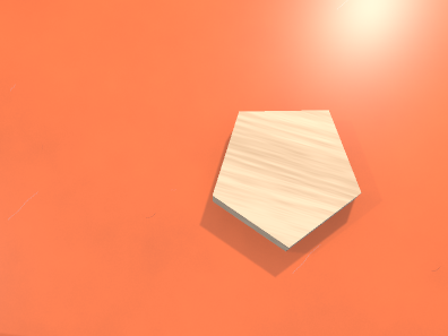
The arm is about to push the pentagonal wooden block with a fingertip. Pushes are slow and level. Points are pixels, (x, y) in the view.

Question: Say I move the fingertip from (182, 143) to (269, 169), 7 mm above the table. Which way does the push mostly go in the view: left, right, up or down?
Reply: right

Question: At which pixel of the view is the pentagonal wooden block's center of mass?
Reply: (284, 174)

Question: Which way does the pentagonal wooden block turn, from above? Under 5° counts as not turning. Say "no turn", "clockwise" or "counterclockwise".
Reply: no turn
